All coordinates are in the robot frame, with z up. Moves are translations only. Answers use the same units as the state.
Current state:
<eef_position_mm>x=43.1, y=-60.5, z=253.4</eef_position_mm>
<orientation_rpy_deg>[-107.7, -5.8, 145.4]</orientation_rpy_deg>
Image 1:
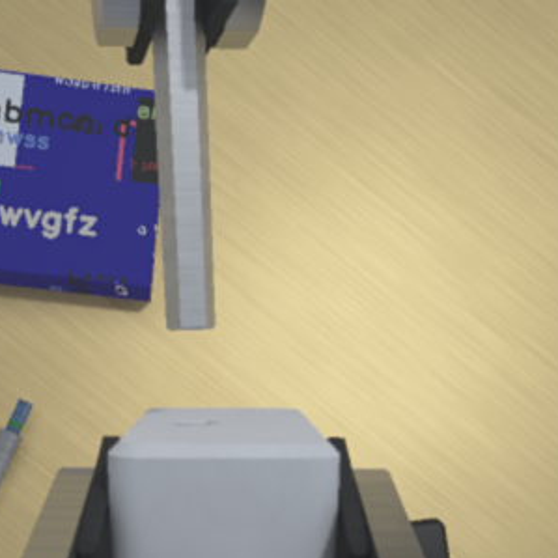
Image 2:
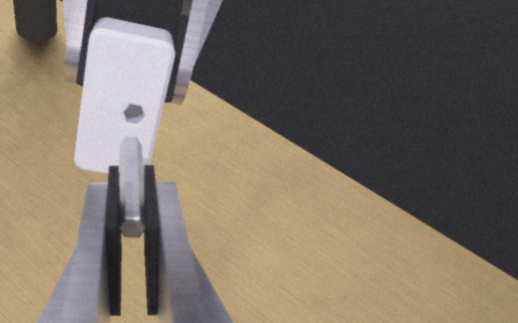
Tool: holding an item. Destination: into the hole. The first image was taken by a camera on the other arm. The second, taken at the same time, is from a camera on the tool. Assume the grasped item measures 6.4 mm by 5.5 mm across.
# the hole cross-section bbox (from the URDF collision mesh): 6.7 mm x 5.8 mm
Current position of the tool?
x=43.1, y=-60.5, z=253.4
